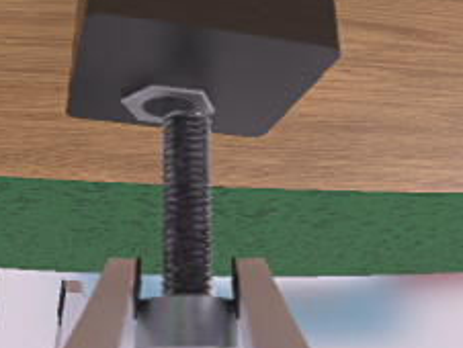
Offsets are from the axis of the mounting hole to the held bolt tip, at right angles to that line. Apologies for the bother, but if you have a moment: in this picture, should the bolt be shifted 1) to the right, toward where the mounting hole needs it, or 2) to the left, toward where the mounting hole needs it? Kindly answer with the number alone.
2

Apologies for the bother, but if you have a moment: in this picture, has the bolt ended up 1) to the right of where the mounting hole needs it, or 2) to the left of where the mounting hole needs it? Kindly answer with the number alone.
1

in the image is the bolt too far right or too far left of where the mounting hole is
too far right
